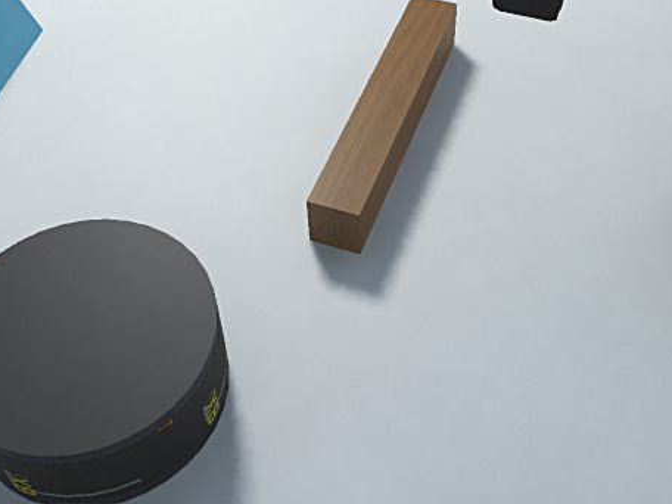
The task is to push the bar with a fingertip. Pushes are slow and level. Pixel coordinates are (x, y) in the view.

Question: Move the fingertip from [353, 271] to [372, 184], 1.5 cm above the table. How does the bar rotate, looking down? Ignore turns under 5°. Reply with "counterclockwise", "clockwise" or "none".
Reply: none
